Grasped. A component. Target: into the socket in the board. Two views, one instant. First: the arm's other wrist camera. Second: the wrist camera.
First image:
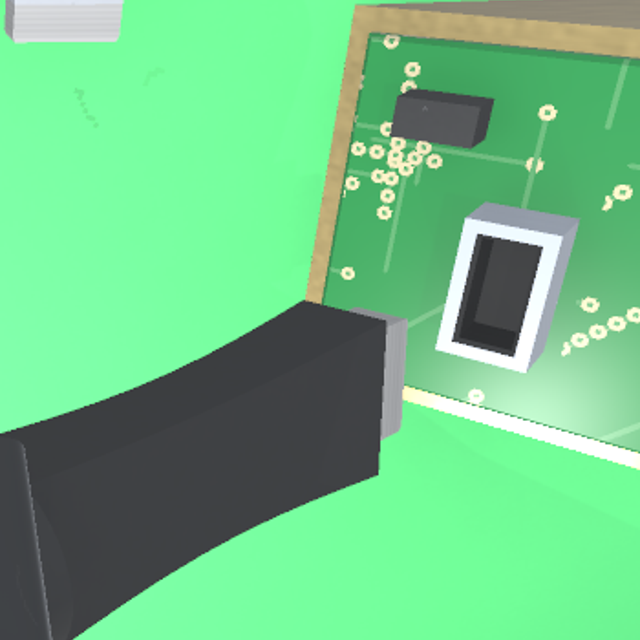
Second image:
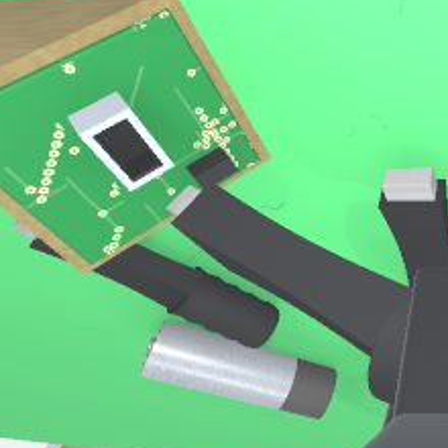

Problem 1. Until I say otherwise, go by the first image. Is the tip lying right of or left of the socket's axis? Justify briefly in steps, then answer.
Tip at [381, 367], socket at [495, 295]
Gap along the axis ≈ 25.5 mm
Pushed straight in, it lands at [465, 288]
Its miss has a component of 30.7 px left
Scale that way ≈ 10.14 px/mm
Offset = 30.7 / 10.14 = 3.0 mm
Final answer: Left

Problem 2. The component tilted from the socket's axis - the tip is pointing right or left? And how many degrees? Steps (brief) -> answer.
Tip at [381, 367]
30 mm back along its center line: [159, 475]
If it were straight, that would be at [241, 496]
The difference has a component of 91.5 px left
At about 12.33 px/mm, that's 91.5 / 12.33 = 7.4 mm
Its back end leans asin(7.4 / 30) = 14° that way, so its tip points right
Final answer: 14 degrees right

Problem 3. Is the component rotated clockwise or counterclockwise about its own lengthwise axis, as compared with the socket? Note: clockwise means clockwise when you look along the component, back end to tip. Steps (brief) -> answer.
Across its tip, its midline runs from [378, 418] to [384, 313]
Matched to the socket, that would run from [372, 416] to [390, 315]
So it's rolled about 7° counterclockwise
Final answer: Counterclockwise
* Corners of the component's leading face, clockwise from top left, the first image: [361, 308], [407, 319], [401, 426], [356, 411]
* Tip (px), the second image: [198, 214]
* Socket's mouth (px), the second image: [130, 151]
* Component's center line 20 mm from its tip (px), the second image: [275, 260]
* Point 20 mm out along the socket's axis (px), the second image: [169, 207]
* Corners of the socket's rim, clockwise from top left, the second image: [96, 136], [125, 121], [160, 164], [134, 179]
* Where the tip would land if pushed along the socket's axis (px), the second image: [145, 142]
